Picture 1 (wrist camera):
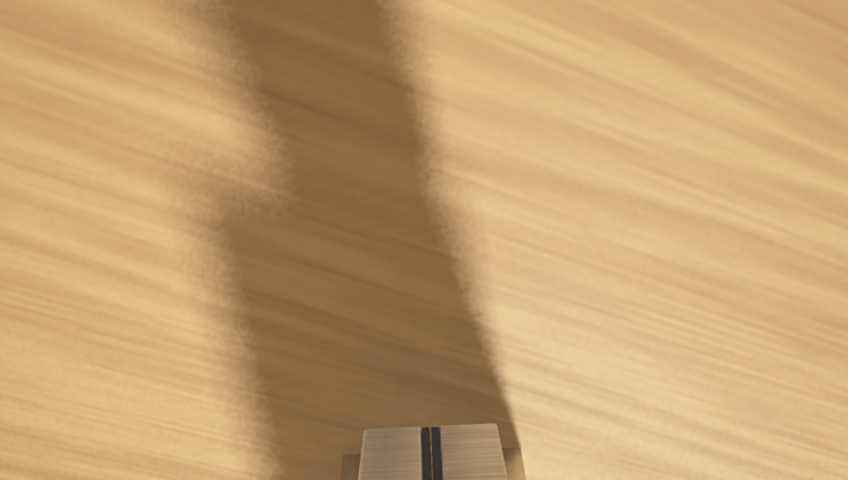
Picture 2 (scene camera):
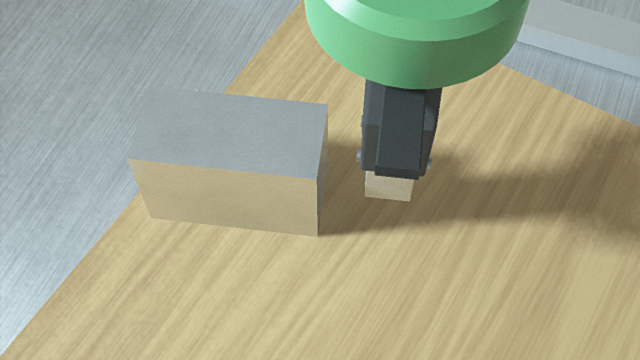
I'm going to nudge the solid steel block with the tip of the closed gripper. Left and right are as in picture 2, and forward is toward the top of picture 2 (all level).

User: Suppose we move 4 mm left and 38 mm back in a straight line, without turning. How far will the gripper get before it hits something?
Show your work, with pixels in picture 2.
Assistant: Path of the gripper's tip: (388, 179) to (383, 261)
Height above the table: 26 mm to 26 mm
Nothing is in the way.
Answer: All the way
